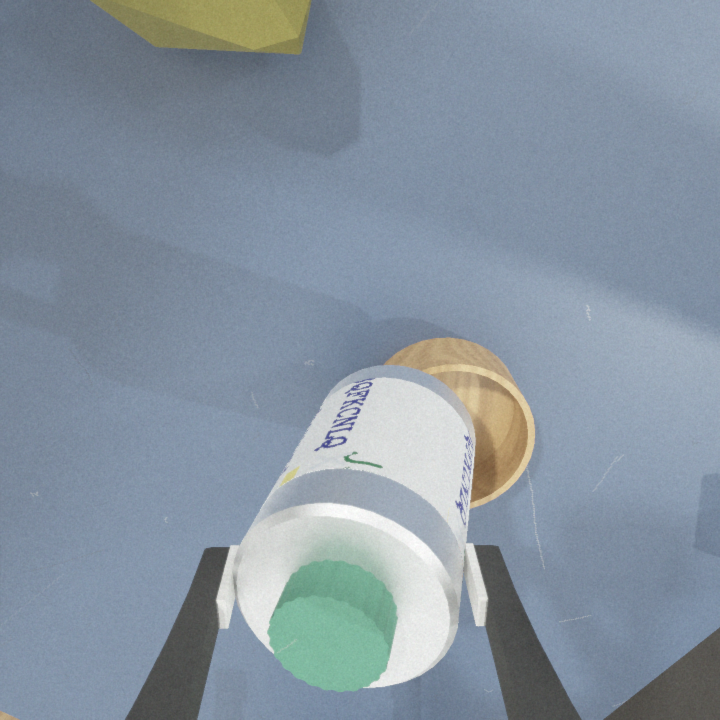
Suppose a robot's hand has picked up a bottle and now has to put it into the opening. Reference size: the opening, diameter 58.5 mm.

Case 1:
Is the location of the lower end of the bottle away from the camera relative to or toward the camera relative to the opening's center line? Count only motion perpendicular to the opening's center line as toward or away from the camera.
toward
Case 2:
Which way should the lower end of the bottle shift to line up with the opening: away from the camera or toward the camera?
away
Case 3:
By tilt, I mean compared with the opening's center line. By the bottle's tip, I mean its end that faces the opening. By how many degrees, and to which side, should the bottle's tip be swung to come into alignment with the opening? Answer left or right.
12.7 degrees, left
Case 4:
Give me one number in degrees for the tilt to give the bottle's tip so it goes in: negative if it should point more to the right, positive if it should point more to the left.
+12.7°
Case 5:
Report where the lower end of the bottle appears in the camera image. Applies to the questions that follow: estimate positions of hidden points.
(395, 435)
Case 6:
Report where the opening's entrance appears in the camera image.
(450, 441)
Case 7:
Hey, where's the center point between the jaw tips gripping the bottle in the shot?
(352, 556)
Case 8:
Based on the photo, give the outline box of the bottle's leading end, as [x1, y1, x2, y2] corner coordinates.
[324, 368, 469, 497]
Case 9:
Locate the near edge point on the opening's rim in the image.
(437, 372)
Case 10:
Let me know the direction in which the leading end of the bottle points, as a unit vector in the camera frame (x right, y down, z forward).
[0.21, -0.39, 0.90]
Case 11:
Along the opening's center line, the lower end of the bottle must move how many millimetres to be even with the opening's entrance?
8 mm
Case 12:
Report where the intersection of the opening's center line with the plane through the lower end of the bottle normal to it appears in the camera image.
(454, 452)
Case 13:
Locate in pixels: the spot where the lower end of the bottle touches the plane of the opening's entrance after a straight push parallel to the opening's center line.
(394, 424)
